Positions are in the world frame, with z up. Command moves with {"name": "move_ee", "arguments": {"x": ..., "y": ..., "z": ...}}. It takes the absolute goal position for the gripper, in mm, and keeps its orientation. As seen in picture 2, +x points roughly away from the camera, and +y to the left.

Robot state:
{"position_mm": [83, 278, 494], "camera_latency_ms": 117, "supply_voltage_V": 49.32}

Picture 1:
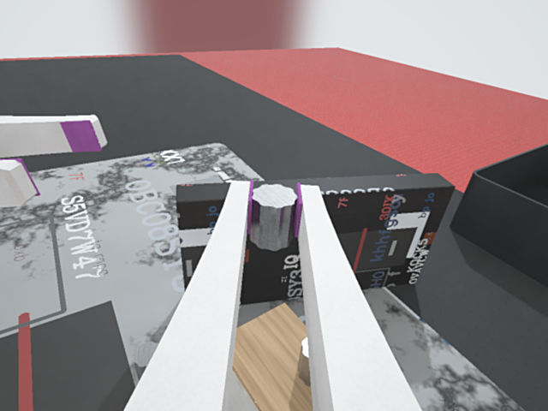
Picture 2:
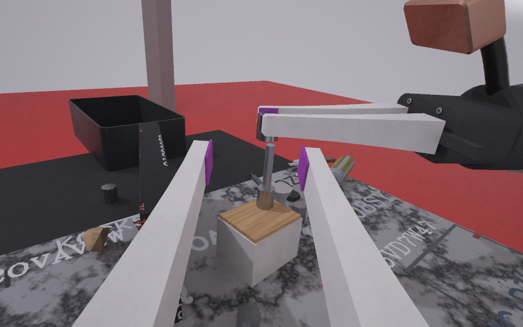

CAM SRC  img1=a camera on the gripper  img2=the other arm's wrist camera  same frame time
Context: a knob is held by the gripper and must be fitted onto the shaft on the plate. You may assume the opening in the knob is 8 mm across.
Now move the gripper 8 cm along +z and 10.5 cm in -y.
{"name": "move_ee", "arguments": {"x": 83, "y": 173, "z": 574}}
